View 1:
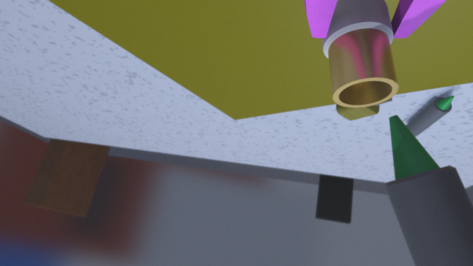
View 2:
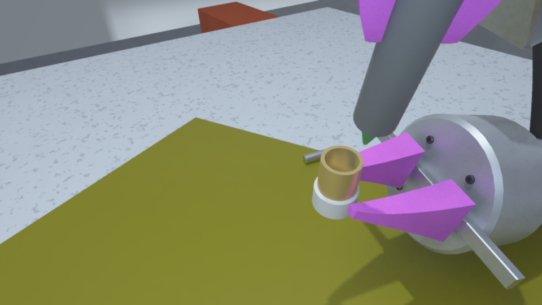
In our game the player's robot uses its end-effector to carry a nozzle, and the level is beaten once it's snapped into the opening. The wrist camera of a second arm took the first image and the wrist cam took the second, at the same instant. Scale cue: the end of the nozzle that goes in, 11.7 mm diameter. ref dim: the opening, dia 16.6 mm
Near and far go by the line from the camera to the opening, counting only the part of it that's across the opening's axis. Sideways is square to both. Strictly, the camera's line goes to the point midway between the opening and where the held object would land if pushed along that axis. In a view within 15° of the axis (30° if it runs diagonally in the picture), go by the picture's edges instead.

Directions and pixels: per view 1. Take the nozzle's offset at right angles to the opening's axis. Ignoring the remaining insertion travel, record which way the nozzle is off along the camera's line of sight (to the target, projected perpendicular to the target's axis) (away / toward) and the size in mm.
Toward, 5.4 mm

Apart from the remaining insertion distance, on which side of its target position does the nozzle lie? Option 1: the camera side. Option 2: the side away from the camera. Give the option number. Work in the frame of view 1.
1

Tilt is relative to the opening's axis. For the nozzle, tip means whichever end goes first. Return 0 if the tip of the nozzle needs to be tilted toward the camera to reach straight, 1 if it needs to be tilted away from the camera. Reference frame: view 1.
1

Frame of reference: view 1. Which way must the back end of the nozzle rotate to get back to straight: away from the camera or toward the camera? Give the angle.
Toward the camera, 12°

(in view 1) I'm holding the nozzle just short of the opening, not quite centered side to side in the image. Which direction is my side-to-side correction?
Leftward.

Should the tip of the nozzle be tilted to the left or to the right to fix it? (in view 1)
The tip should be tilted to the right.

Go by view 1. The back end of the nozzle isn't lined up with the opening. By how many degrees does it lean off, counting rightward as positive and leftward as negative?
+11°
